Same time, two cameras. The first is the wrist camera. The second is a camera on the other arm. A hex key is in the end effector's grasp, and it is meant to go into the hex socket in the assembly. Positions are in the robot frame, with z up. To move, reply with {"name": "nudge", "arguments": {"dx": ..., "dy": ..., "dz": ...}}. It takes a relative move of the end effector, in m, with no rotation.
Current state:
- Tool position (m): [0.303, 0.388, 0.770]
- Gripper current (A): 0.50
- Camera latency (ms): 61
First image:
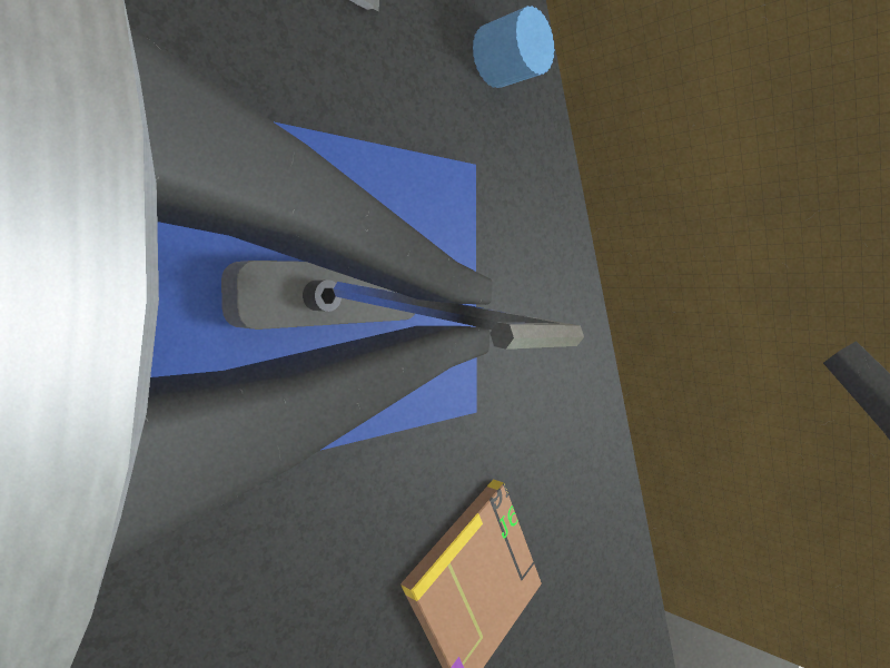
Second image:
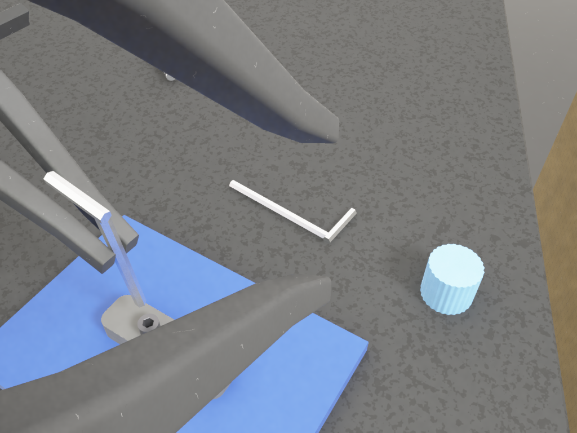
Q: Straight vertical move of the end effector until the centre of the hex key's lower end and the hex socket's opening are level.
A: {"name": "nudge", "arguments": {"dx": 0.000, "dy": 0.000, "dz": -0.012}}
